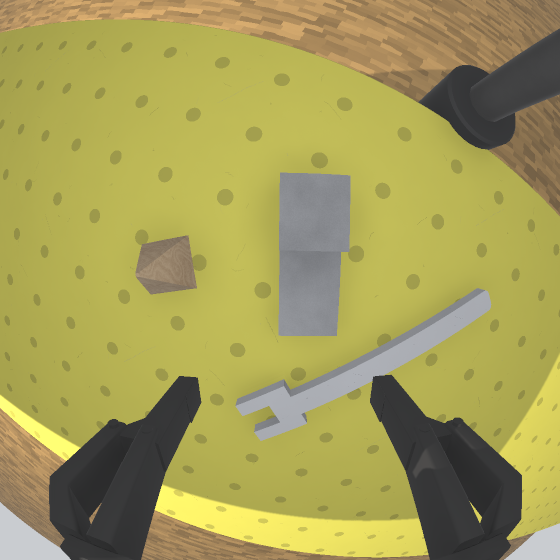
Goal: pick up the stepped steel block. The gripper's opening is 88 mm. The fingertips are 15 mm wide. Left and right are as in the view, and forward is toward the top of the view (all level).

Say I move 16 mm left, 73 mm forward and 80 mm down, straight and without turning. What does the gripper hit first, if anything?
The stepped steel block

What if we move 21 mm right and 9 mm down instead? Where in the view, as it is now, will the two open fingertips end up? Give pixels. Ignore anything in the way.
(242, 383) and (402, 377)

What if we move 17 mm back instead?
(203, 415) and (367, 415)

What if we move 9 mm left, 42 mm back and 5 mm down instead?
(196, 442) and (344, 444)
